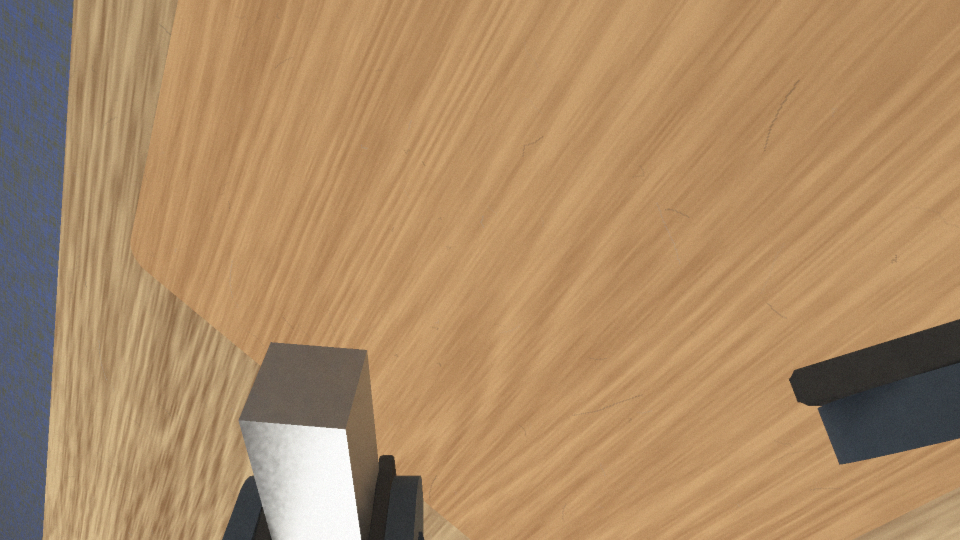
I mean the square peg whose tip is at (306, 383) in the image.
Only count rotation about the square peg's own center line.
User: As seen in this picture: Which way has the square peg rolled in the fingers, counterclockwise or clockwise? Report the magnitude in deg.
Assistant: Clockwise, 5°
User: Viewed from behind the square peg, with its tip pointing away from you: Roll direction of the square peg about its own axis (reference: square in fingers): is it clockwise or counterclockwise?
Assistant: Counterclockwise
